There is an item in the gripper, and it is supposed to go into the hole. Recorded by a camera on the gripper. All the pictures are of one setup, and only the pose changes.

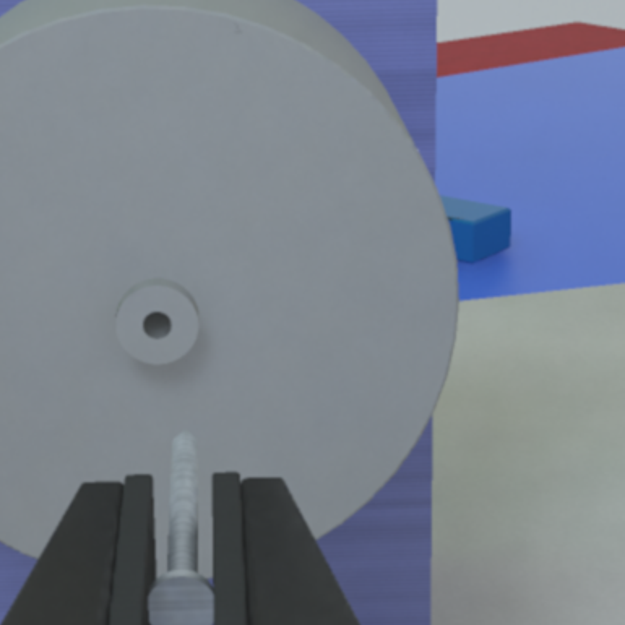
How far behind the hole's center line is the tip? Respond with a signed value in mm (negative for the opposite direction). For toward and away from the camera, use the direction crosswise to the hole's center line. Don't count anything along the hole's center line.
-0.4

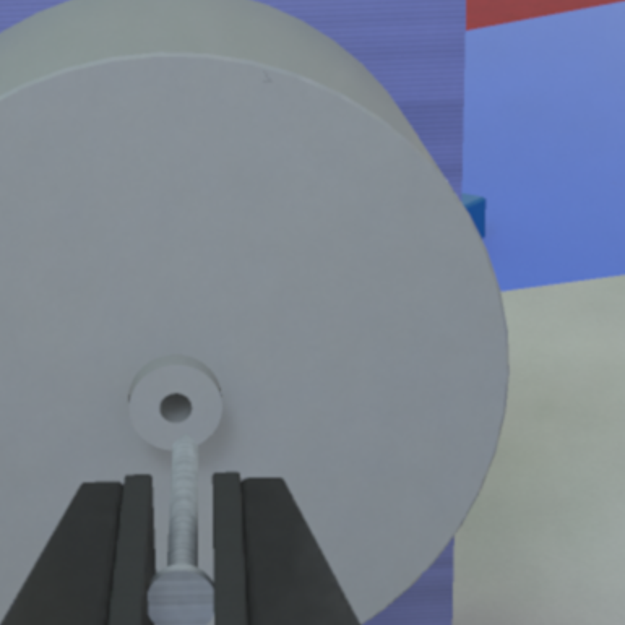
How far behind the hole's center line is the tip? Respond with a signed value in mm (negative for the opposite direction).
-1.0

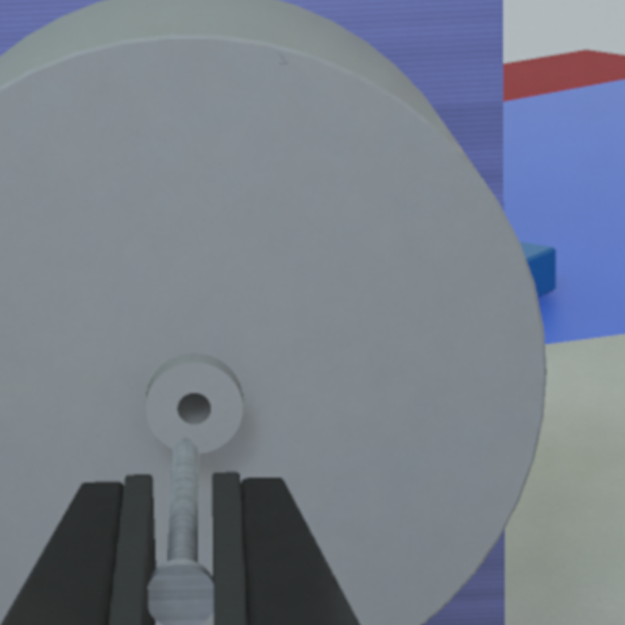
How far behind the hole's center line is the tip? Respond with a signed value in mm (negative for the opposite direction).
2.1

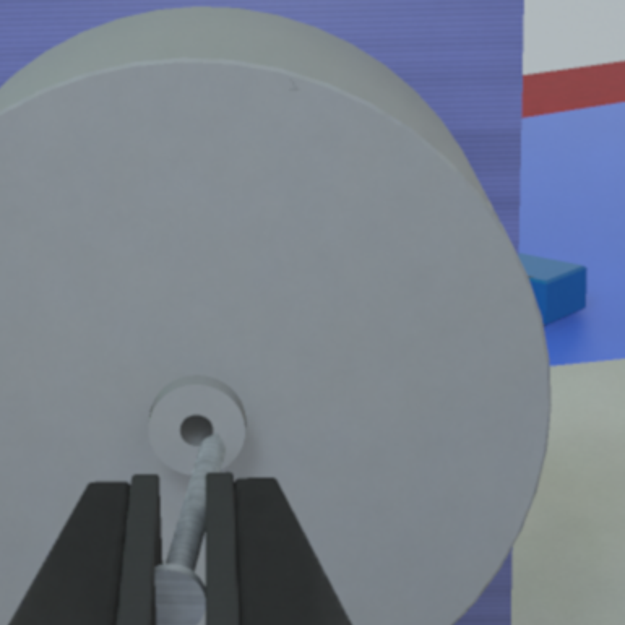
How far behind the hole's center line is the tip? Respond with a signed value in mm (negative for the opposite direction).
-0.5

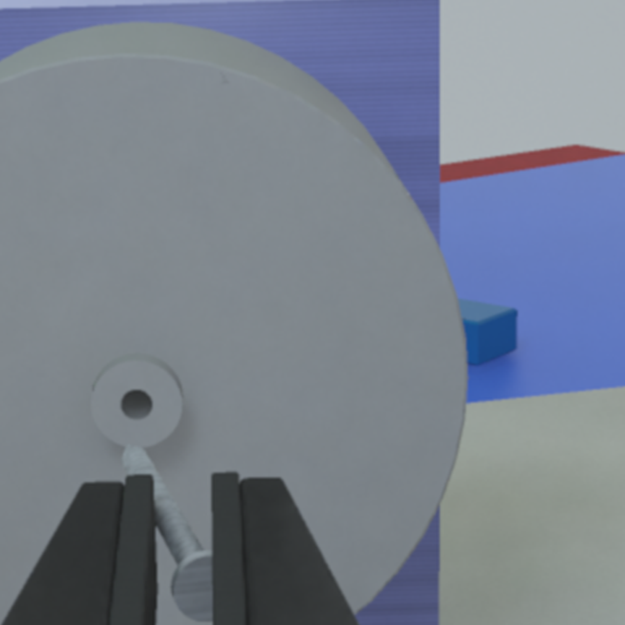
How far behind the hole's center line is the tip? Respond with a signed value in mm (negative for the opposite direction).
0.1
